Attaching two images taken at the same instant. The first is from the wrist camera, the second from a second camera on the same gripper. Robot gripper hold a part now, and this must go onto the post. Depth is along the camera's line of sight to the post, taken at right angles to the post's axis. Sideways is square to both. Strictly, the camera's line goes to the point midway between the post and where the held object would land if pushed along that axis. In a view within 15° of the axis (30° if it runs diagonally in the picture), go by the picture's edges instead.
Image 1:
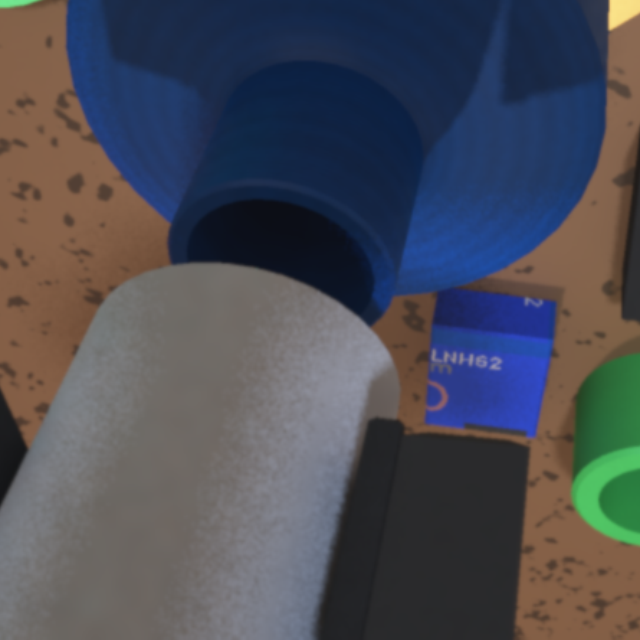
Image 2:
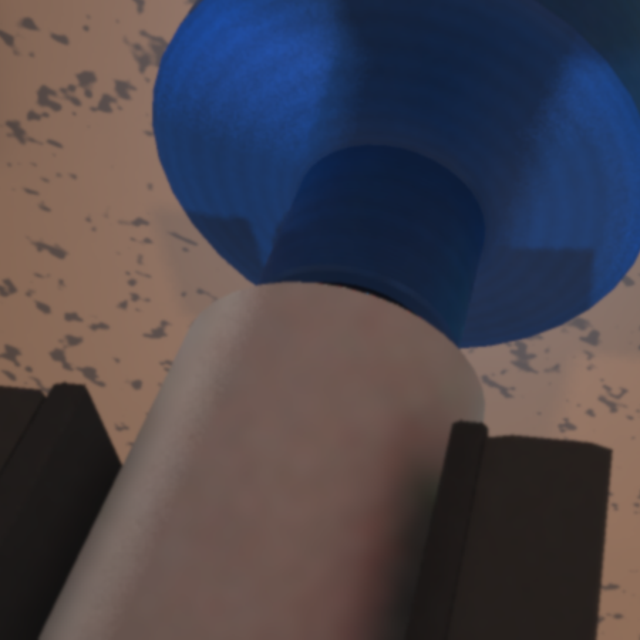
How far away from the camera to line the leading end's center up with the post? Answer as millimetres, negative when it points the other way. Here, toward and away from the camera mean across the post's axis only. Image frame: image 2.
3.4

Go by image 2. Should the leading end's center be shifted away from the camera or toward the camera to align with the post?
away

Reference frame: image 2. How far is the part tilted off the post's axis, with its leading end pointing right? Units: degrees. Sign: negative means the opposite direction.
0

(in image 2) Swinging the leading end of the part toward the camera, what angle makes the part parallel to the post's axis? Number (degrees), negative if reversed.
0
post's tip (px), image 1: [280, 271]
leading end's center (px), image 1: [247, 371]
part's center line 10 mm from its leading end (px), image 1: [206, 493]
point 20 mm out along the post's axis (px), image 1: [199, 509]
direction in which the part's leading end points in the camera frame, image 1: [0.10, -0.69, 0.72]
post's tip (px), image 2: [350, 343]
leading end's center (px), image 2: [336, 386]
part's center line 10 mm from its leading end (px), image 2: [296, 506]
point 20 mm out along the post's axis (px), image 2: [274, 575]
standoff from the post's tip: 6.8 mm
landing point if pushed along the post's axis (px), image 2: [359, 316]
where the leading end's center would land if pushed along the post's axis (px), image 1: [271, 300]

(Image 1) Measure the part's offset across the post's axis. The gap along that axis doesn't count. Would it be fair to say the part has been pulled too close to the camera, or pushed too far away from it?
pushed

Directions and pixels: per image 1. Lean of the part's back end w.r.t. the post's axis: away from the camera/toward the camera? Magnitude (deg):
0°

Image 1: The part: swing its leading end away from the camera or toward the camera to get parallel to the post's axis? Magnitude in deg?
0°
